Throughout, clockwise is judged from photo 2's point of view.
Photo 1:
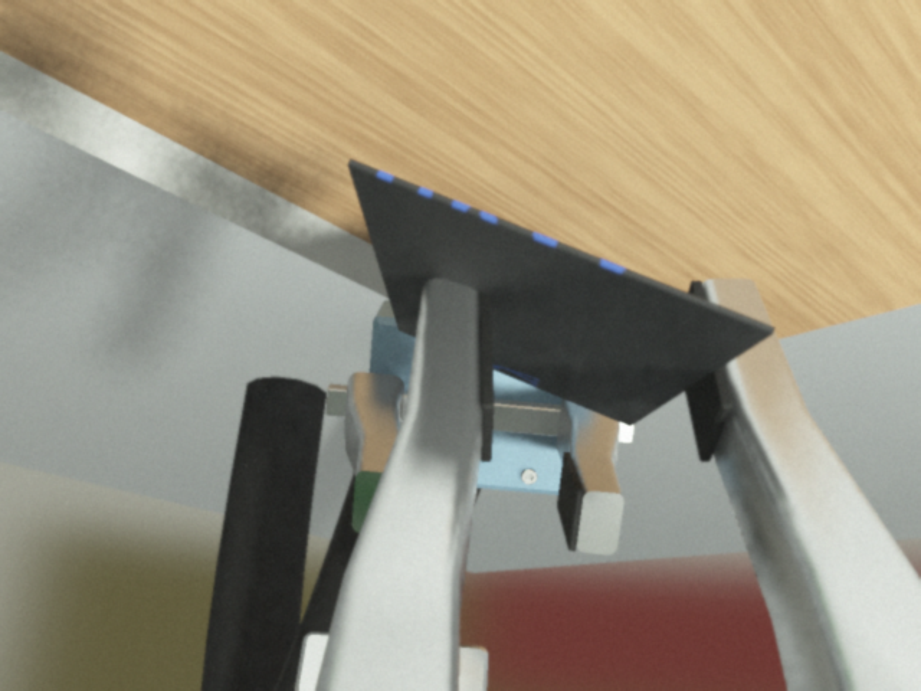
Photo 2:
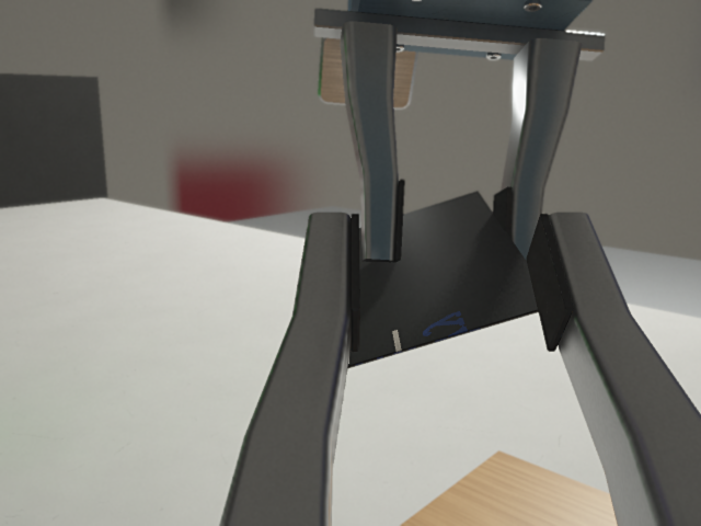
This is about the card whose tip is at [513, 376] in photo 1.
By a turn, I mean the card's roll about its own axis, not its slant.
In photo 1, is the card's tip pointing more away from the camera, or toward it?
away
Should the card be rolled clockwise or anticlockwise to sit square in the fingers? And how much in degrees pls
clockwise, 22.9°
